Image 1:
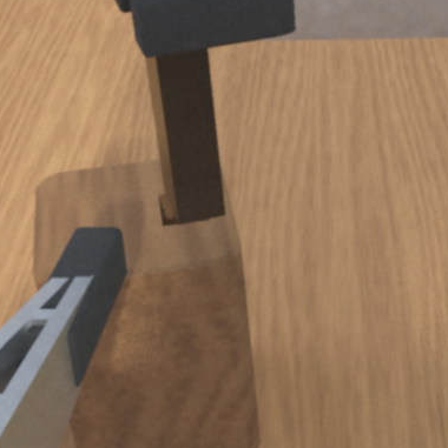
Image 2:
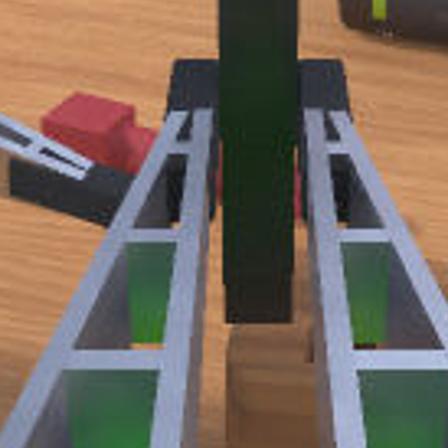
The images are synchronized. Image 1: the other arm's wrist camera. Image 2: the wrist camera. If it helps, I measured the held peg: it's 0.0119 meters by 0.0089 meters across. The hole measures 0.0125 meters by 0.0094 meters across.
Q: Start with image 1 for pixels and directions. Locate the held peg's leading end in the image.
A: [194, 204]

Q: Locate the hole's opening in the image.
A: [183, 207]

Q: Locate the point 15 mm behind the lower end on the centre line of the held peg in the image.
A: [185, 133]

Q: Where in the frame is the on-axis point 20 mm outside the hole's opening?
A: [171, 119]

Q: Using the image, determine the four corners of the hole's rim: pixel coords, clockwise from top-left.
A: [157, 194], [202, 188], [209, 220], [162, 226]

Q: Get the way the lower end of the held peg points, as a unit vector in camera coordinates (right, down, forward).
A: [0.01, 0.81, 0.59]

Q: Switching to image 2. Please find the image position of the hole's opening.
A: [341, 347]

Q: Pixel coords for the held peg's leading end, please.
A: [258, 306]

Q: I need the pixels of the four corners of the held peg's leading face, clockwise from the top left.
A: [225, 290], [291, 290], [292, 323], [223, 323]

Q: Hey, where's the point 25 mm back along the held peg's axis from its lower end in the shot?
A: [258, 189]

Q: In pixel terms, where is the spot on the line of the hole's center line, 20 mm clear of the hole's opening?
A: [345, 259]

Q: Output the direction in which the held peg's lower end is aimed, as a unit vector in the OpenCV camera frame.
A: [0.00, 0.87, 0.49]

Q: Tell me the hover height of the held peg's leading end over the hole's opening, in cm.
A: 0.9

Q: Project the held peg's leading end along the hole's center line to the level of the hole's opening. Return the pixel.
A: [258, 347]

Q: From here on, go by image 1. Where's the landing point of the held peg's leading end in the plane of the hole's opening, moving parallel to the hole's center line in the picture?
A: [200, 245]

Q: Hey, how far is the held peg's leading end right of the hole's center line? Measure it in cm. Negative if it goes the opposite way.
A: 0.2

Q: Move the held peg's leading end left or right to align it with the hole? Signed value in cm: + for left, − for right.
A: 0.2

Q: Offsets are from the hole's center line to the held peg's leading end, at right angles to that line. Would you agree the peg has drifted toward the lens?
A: Yes

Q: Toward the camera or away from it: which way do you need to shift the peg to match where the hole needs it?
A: Away

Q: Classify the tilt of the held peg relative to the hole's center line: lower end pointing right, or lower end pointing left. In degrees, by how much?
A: 0°

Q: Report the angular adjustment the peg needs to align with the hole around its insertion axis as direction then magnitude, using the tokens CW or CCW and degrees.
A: CW 8
